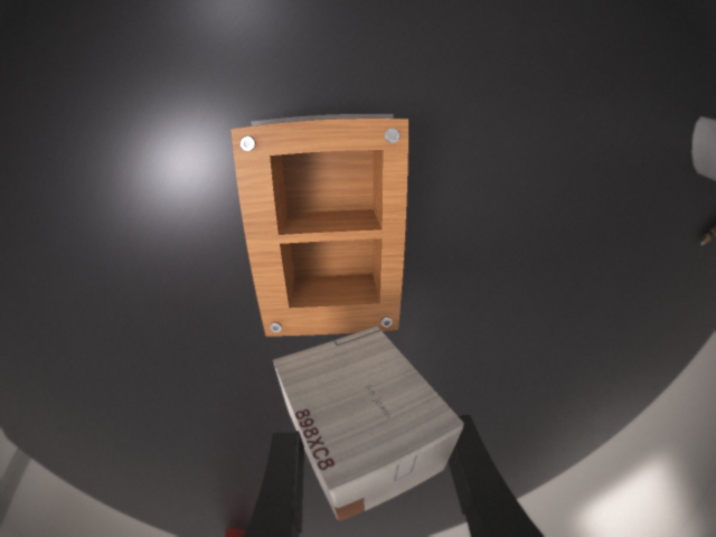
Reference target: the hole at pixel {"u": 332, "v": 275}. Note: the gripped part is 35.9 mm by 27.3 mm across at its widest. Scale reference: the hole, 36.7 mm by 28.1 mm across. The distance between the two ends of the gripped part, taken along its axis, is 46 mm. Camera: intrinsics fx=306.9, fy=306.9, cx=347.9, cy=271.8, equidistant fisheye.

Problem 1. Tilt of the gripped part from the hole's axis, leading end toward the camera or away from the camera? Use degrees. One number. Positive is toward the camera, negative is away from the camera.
-1
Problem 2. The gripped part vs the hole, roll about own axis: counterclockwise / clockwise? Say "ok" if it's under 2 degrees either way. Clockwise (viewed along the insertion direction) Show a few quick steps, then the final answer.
Across its leading end, its midline runs from (283, 385) to (373, 354)
Matched to the hole, that would run from (282, 384) to (373, 354)
So it's rolled about 1° counterclockwise
Final answer: ok
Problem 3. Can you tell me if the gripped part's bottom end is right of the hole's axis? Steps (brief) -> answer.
Leading end at (329, 369), hole at (332, 275)
Gap along the axis ≈ 26.6 mm
Pushed straight in, it lands at (329, 323)
Its miss has a component of 3.6 px left
Scale that way ≈ 2.54 px/mm
Offset = 3.6 / 2.54 = 1.4 mm
Final answer: no
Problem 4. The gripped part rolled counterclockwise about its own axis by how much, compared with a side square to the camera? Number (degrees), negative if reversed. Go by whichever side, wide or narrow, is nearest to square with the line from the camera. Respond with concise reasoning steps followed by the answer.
Across its leading end, its midline runs from (283, 385) to (373, 354)
Square to the camera, that would run from (287, 393) to (372, 345)
So it's rolled about 15° clockwise
Final answer: -15
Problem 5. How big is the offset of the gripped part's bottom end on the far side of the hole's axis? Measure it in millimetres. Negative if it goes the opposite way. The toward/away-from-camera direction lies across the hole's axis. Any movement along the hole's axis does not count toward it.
22.7
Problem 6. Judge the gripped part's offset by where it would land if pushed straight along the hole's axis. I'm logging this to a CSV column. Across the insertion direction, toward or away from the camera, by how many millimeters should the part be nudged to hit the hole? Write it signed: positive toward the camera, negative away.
22.7
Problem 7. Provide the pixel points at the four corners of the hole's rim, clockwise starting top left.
(279, 243), (382, 238), (380, 303), (288, 308)
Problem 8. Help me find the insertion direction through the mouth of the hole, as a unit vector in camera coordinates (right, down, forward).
[-0.05, -0.48, 0.87]
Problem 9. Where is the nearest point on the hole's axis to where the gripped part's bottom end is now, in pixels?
(333, 318)
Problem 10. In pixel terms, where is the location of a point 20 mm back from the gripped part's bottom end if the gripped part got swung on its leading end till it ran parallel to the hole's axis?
(330, 417)
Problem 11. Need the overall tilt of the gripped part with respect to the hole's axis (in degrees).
22
